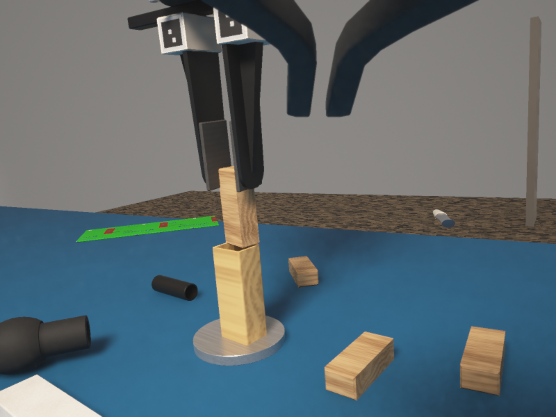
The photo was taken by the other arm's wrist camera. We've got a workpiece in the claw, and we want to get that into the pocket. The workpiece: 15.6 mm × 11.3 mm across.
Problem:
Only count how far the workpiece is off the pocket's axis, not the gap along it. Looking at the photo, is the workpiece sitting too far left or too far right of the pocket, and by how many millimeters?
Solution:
Too far right, 4 mm
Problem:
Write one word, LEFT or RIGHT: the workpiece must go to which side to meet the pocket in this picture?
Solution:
LEFT
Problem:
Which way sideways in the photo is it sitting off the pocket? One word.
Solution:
right
